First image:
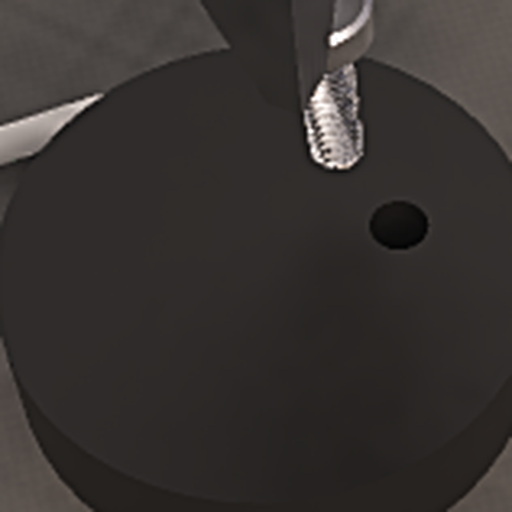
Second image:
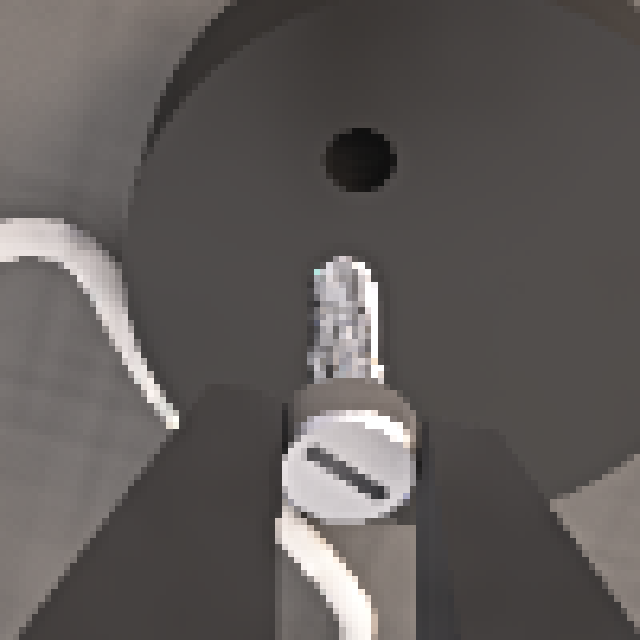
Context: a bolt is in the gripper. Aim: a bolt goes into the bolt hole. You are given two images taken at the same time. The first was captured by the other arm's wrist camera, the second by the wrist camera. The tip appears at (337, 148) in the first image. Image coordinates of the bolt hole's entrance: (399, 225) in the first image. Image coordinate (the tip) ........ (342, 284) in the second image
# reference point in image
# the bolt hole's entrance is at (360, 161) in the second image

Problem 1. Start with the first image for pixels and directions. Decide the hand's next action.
Swing the bolt's rear end 3° right, pivoting on its tip. Move the bolt 8.8 mm right and 4.4 mm towards the camera. Then guide it straight in.
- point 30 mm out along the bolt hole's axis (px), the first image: (396, 104)
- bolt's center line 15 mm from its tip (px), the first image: (328, 86)
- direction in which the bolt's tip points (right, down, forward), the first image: [0.03, 0.48, 0.87]
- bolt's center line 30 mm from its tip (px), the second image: (346, 447)
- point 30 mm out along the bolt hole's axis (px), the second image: (362, 286)
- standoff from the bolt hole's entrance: 14.0 mm
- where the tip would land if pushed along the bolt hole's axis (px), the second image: (342, 227)
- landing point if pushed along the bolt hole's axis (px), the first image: (340, 203)

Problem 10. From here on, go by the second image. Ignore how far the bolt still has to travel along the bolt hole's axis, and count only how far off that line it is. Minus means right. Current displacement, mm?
2.2 mm

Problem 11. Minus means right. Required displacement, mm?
-2.2 mm
